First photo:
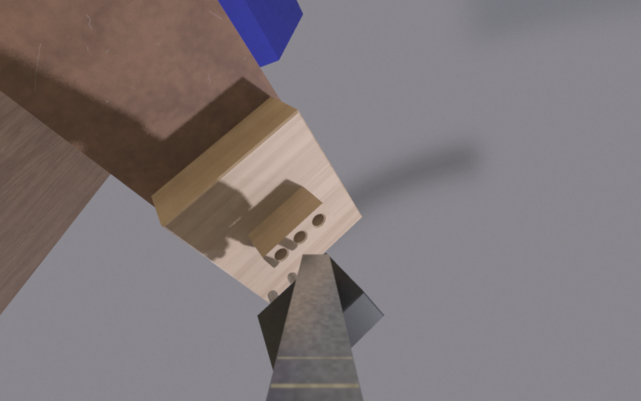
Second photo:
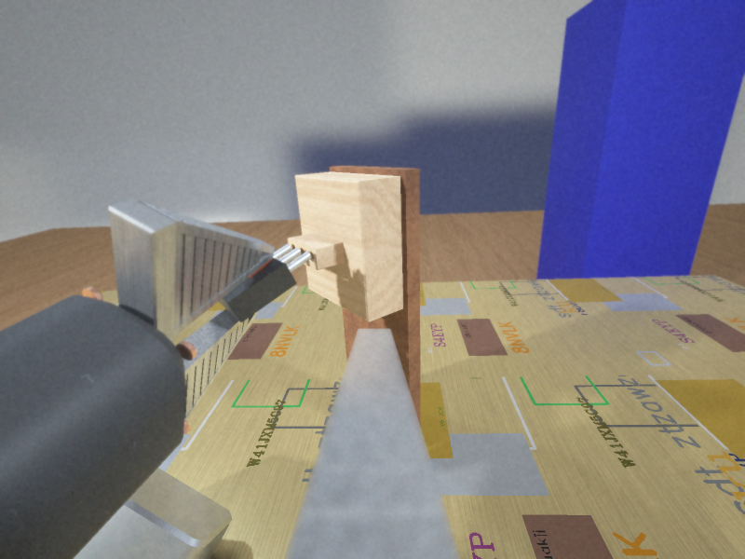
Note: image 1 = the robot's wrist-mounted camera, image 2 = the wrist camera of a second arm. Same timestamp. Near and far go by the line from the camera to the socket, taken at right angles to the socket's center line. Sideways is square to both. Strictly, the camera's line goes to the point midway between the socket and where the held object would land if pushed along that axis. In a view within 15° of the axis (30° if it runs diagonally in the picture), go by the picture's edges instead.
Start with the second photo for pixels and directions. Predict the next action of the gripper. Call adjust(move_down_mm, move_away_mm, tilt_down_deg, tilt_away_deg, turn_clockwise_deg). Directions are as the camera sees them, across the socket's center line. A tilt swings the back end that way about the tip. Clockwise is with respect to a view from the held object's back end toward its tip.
adjust(1.2, 10.8, -20, -5, 0)

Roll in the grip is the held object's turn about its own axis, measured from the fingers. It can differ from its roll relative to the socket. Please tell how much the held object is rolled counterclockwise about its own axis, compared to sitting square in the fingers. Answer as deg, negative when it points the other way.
+29

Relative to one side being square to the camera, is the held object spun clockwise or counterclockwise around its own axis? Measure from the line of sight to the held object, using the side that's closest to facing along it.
clockwise

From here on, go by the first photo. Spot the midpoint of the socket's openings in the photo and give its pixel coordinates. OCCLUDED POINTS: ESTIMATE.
(300, 237)

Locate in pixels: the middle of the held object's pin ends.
(292, 276)

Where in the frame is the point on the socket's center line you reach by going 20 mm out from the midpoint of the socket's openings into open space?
(335, 276)

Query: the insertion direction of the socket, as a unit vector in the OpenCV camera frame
[-0.53, -0.44, 0.73]

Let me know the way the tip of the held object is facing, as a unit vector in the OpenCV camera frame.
[-0.34, -0.21, 0.92]

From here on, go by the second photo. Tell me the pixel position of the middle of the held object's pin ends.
(298, 251)

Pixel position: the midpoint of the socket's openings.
(302, 253)

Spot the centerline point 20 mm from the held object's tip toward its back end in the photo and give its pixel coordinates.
(255, 279)

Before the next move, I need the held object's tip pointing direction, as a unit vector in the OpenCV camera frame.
[0.71, -0.57, 0.41]

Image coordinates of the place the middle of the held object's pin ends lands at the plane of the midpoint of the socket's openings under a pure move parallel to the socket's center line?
(312, 247)

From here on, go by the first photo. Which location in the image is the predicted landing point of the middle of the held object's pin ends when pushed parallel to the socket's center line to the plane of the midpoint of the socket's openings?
(283, 265)

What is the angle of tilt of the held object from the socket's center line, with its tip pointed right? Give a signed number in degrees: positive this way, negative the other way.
+2
